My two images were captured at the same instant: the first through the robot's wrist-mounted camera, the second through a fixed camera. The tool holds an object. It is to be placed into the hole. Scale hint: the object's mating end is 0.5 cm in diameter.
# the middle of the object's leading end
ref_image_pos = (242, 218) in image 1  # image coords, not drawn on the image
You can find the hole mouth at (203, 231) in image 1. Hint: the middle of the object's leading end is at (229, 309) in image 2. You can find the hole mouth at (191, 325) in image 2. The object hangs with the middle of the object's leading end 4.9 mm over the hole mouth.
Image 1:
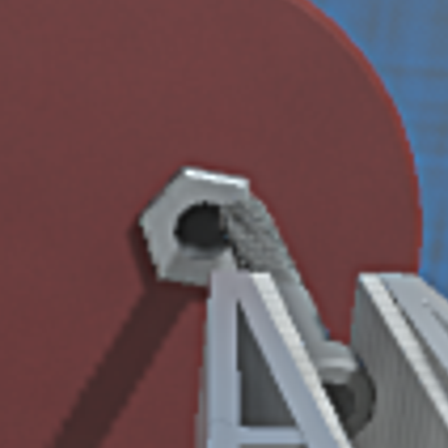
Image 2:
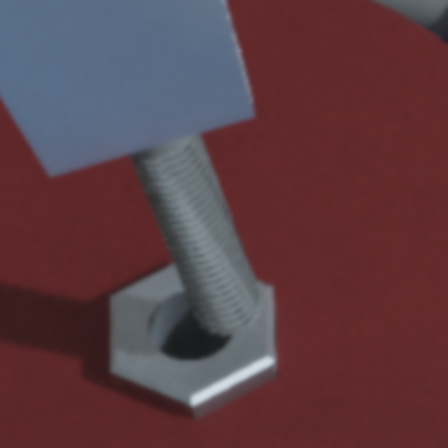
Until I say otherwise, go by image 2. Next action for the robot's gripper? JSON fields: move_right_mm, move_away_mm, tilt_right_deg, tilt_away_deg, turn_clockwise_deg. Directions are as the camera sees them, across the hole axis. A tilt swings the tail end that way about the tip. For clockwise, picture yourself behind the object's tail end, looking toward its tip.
{"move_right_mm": -2.8, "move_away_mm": 2.6, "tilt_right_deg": 9, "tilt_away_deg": -2, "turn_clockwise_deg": 0}
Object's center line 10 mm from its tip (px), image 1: (261, 258)
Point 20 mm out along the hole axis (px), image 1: (249, 285)
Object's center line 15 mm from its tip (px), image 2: (178, 180)
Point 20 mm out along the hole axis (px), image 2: (167, 154)
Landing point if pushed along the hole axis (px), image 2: (234, 349)
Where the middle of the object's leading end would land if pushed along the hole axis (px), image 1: (231, 206)
